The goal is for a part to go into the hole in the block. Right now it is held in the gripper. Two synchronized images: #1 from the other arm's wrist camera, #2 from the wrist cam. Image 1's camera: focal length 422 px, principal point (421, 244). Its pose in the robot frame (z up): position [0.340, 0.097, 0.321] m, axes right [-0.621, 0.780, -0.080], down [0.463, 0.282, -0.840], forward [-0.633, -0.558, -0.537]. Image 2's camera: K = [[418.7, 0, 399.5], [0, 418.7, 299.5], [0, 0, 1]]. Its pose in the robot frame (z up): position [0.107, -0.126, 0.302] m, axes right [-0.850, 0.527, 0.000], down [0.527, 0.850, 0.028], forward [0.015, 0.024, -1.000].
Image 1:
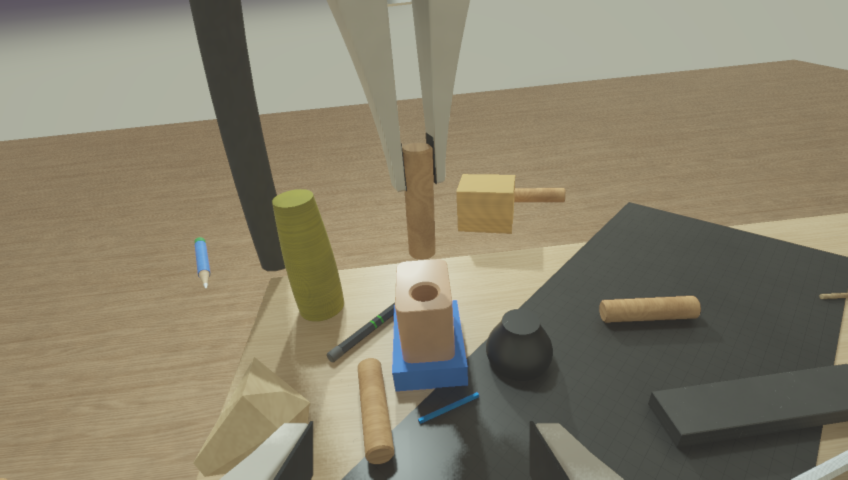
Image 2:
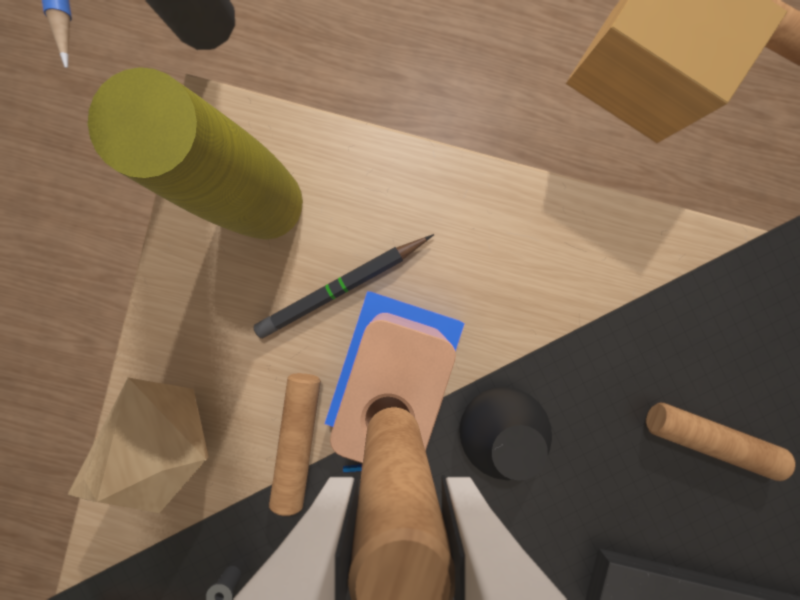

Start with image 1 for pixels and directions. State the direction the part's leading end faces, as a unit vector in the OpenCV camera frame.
[0.04, 0.85, 0.52]
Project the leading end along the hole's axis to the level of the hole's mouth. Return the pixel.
(425, 286)
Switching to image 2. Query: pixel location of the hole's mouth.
(387, 420)
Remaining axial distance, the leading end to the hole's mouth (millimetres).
32.0 mm
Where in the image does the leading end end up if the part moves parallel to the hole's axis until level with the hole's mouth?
(394, 409)
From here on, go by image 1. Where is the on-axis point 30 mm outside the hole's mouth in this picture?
(421, 260)
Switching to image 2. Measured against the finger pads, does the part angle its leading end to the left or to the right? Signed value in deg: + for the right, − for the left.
-2
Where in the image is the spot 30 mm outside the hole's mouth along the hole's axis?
(385, 445)
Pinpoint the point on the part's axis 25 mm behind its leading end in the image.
(394, 459)
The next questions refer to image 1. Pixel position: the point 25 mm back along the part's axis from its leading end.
(420, 224)
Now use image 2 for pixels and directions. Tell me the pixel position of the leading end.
(393, 432)
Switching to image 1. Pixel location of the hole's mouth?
(424, 291)
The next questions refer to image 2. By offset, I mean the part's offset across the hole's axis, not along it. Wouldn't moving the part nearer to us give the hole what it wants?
No
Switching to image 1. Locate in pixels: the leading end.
(422, 253)
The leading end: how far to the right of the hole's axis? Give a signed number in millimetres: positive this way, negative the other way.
1.3
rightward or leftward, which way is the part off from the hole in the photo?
rightward
